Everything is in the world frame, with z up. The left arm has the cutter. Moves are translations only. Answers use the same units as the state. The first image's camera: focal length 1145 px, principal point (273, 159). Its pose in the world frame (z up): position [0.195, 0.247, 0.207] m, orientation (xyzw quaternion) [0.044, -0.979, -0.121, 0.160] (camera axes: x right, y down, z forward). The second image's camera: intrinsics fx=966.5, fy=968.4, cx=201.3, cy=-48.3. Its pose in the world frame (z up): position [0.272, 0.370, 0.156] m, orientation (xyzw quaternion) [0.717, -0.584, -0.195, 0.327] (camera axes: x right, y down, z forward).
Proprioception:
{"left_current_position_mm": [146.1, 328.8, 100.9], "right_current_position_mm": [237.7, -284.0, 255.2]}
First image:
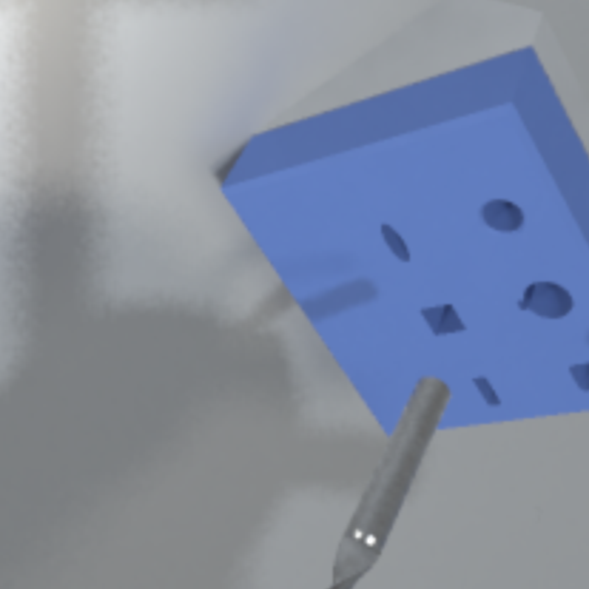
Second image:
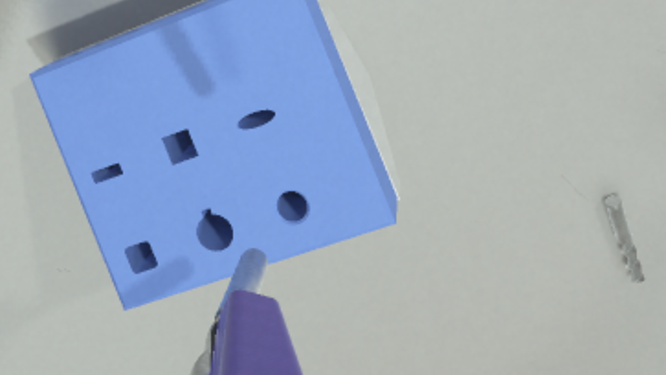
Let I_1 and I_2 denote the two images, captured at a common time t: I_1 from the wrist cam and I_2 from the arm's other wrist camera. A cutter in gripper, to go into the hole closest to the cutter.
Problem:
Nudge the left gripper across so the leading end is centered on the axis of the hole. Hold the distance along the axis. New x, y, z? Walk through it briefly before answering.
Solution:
Now at [146.1, 328.8, 100.9]
Move by [-1.2, -2.1, 2.1]
x: 146.1 - 1.2 = 144.9
y: 328.8 - 2.1 = 326.7
z: 100.9 + 2.1 = 103.0
Answer: [144.9, 326.7, 103.0]
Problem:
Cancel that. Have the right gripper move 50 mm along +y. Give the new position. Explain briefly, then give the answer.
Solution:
Now at [237.7, -284.0, 255.2]
Move by [0.0, 50.0, 0.0]
x: 237.7 + 0.0 = 237.7
y: -284.0 + 50.0 = -234.0
z: 255.2 + 0.0 = 255.2
Answer: [237.7, -234.0, 255.2]
